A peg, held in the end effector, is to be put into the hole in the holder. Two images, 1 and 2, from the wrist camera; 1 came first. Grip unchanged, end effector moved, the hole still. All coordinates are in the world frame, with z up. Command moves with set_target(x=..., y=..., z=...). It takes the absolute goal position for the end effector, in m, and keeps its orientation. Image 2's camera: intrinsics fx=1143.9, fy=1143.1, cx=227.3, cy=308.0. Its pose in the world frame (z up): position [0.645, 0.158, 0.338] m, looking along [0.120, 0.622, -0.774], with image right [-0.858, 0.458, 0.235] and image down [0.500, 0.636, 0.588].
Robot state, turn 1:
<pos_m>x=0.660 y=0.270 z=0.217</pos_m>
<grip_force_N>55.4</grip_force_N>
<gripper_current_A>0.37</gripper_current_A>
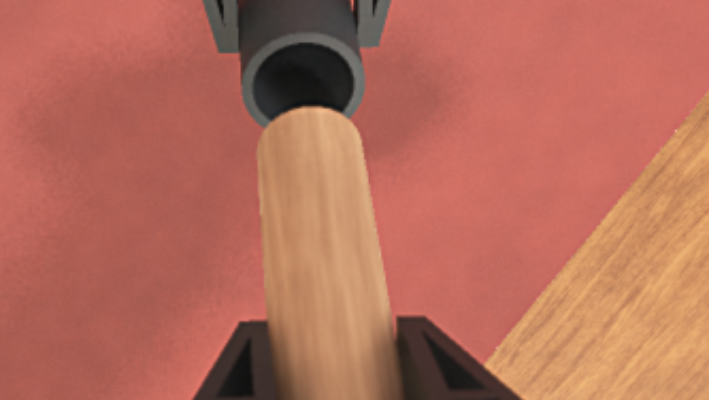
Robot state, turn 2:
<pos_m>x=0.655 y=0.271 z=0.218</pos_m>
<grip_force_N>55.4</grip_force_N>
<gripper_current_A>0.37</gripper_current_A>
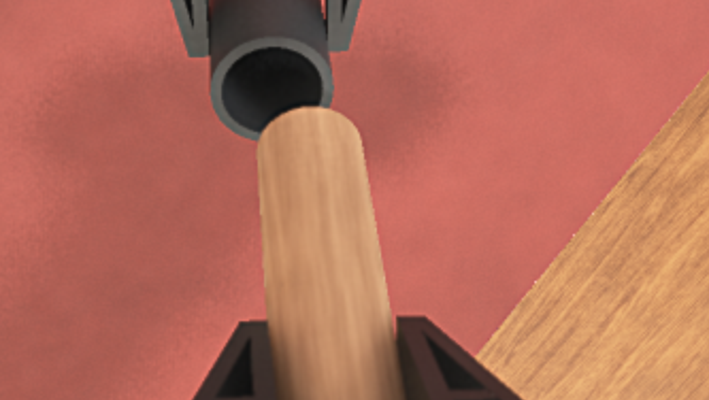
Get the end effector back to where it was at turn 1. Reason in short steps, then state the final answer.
Now at x=0.655 y=0.271 z=0.218
Move by x=0.005 y=-0.001 z=-0.001
x: 0.655 + 0.005 = 0.660
y: 0.271 - 0.001 = 0.270
z: 0.218 - 0.001 = 0.217
Final answer: set_target(x=0.660, y=0.270, z=0.217)
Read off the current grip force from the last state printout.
55.4 N
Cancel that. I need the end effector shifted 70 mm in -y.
set_target(x=0.655, y=0.201, z=0.218)
